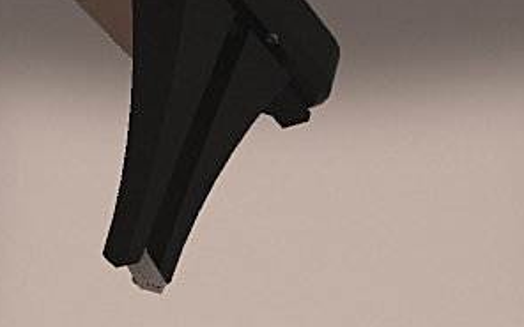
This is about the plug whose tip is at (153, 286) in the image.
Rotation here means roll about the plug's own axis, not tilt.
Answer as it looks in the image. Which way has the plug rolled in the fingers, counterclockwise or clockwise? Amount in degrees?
21° counterclockwise
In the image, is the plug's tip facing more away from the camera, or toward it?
toward
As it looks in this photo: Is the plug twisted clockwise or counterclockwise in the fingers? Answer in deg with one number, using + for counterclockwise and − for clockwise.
21
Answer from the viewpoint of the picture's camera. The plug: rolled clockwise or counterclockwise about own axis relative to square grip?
counterclockwise
